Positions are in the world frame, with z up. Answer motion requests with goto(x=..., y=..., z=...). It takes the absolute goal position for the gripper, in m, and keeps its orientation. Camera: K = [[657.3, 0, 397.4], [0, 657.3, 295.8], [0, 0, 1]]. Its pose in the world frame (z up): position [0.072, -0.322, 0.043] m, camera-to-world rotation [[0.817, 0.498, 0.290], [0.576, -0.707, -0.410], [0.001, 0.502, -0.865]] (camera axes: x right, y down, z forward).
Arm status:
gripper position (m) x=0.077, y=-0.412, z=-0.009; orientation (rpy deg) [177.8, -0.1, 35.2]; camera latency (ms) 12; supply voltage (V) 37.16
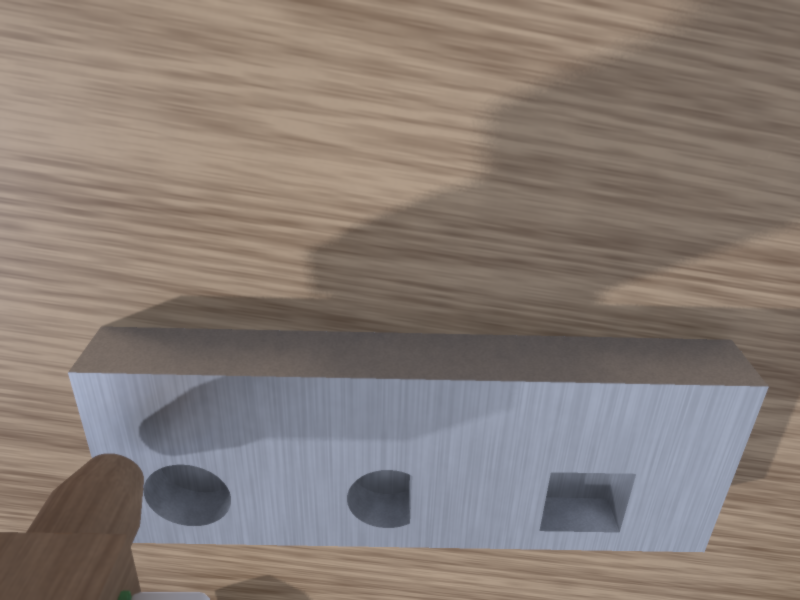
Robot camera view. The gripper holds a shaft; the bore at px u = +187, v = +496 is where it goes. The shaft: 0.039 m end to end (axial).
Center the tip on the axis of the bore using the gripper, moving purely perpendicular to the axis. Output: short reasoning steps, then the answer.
Now at x=0.077, y=-0.412, z=-0.009
Move by x=0.014, y=-0.005, z=0.000
x: 0.077 + 0.014 = 0.091
y: -0.412 - 0.005 = -0.417
z: -0.009 + 0.000 = -0.009
Answer: goto(x=0.091, y=-0.417, z=-0.009)
